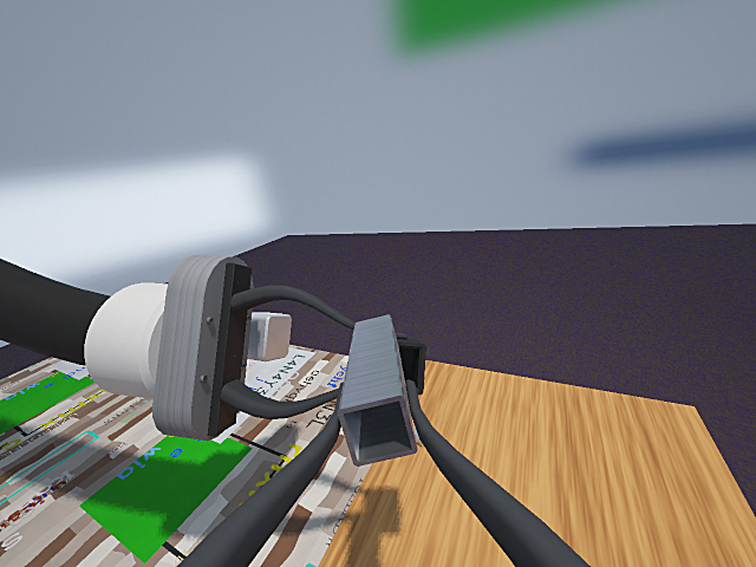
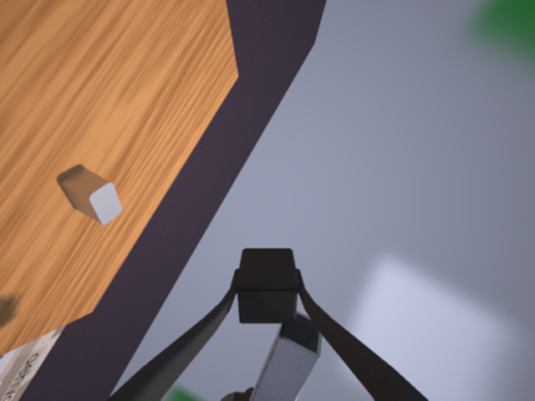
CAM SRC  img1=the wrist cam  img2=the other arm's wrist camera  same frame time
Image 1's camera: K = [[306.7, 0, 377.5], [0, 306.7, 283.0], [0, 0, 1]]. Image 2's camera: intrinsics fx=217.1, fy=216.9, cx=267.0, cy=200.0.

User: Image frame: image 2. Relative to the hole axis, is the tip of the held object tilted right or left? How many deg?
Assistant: Right, 15 deg
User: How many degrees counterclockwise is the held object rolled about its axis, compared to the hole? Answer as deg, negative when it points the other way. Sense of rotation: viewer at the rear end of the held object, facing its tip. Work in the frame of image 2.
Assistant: +19
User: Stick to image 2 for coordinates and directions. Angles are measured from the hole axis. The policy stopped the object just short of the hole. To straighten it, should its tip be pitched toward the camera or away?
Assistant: Its tip should be pitched toward the camera.
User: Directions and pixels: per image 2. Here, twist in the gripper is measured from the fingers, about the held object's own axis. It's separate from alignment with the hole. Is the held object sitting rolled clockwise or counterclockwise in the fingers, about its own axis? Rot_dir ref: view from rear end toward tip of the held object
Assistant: Counterclockwise
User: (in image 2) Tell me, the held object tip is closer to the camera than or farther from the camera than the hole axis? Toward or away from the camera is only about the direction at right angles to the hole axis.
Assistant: Closer
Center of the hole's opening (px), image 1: (399,367)
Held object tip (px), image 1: (376,335)
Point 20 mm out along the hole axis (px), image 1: (405,376)
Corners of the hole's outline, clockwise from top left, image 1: (382,347), (420,349), (417,388), (379,386)
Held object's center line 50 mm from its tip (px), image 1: (377,384)
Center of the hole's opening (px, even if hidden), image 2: (267,300)
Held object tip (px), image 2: (302,329)
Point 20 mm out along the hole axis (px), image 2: (267,325)
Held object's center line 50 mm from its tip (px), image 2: (273,390)
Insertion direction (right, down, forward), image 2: [0.00, -0.92, -0.39]
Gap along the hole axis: 3.9 mm
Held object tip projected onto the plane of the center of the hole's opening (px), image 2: (302,324)
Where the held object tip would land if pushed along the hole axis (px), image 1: (376,334)
